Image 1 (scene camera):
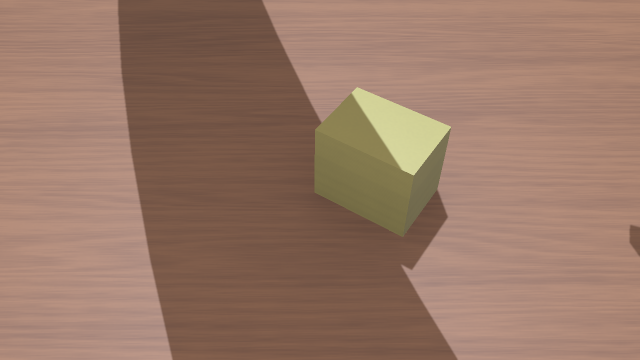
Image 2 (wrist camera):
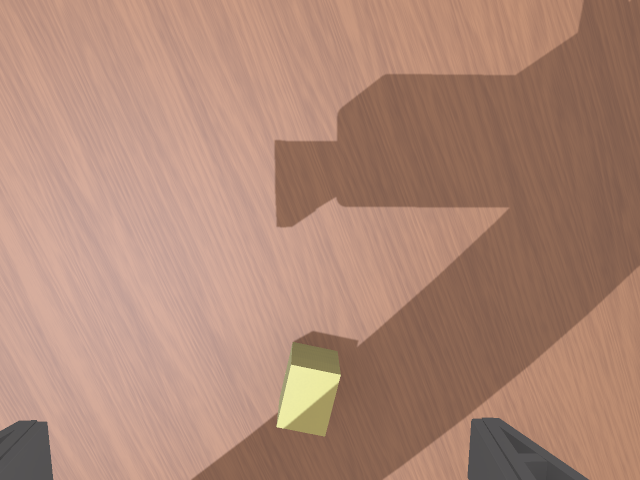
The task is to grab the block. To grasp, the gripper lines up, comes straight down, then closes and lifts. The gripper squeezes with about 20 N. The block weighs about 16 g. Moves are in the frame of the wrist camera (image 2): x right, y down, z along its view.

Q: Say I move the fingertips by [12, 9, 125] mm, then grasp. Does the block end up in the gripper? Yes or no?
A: Yes
